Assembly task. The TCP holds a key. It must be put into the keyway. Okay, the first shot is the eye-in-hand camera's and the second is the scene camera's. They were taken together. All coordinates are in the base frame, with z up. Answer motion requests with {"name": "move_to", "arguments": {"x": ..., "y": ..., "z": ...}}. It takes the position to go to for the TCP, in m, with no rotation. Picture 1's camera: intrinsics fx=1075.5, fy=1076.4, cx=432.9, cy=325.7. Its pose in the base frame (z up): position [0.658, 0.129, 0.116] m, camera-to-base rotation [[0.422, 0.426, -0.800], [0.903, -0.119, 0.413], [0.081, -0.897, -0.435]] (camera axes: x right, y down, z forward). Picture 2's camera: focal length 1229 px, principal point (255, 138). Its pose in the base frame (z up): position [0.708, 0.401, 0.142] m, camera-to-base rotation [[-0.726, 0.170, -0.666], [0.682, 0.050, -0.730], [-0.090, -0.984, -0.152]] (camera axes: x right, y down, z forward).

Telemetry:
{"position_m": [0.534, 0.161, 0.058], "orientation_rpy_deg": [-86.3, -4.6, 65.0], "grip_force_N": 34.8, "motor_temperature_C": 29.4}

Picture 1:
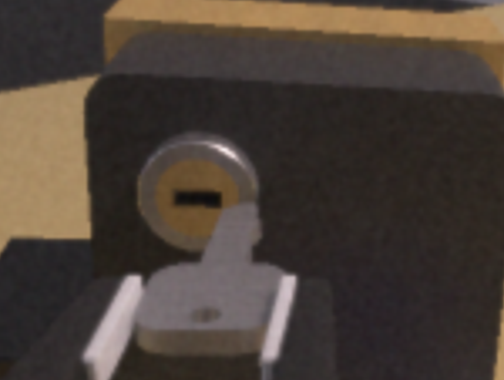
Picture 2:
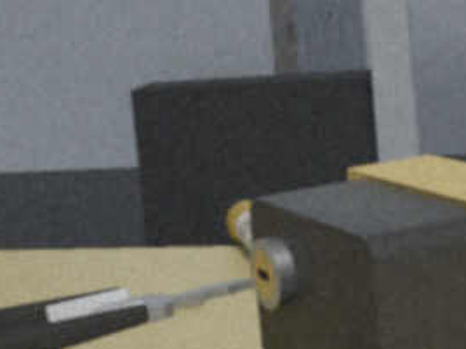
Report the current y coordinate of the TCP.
0.161 m
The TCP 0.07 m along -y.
{"name": "move_to", "arguments": {"x": 0.534, "y": 0.091, "z": 0.058}}
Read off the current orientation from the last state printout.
[-86.3, -4.6, 65.0]
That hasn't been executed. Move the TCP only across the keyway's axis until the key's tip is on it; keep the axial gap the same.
{"name": "move_to", "arguments": {"x": 0.531, "y": 0.153, "z": 0.057}}
